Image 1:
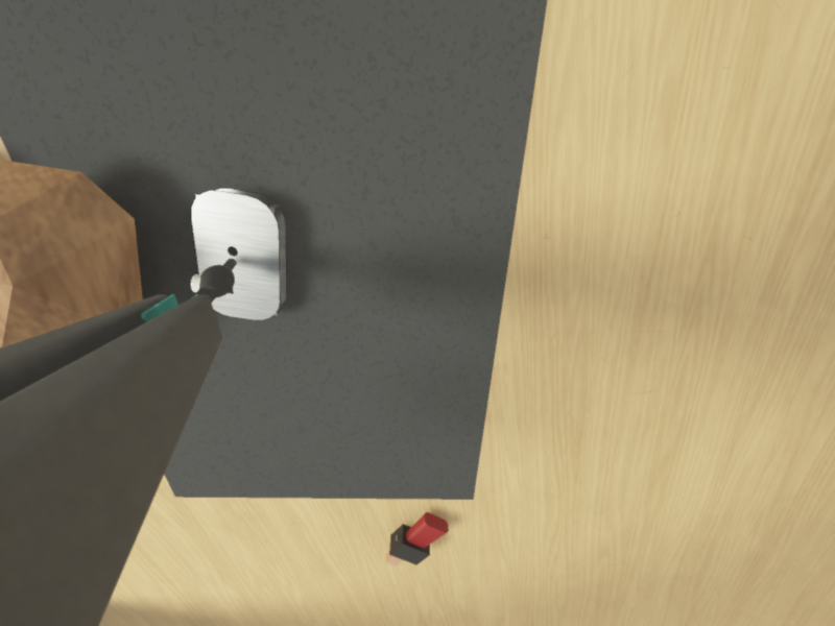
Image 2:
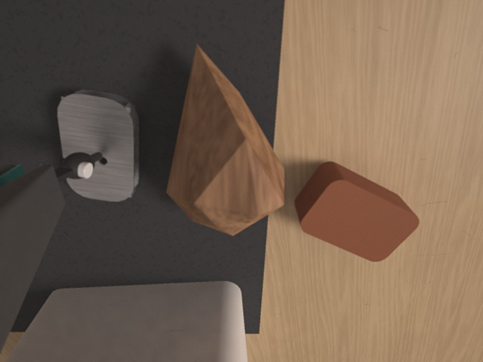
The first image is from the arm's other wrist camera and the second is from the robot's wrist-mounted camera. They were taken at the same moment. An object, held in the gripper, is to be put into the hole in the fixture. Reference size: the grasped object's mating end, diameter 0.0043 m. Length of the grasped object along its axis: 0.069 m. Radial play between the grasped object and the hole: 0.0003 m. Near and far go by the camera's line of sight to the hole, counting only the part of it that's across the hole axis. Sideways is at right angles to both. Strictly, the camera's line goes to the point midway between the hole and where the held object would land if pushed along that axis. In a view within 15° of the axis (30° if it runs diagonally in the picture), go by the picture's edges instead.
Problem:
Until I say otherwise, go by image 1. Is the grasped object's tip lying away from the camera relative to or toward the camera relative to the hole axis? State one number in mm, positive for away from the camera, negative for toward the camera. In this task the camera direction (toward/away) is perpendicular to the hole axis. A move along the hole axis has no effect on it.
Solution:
2.0
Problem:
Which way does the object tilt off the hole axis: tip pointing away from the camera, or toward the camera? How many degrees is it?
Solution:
away, 1.2°
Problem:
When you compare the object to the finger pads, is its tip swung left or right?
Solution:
left
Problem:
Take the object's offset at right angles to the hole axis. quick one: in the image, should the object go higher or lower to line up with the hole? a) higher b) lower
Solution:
a
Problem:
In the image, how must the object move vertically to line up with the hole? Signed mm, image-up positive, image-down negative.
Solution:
+3.8 mm
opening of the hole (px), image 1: (232, 251)
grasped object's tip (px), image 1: (232, 262)
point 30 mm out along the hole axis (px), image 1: (193, 273)
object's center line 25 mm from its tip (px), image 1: (210, 290)
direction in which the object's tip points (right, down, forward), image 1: [-0.11, -0.58, 0.81]
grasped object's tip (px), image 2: (98, 155)
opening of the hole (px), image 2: (102, 160)
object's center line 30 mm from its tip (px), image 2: (61, 174)
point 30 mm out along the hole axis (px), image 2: (76, 189)
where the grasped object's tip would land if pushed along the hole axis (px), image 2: (100, 153)
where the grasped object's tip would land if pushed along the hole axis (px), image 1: (234, 260)
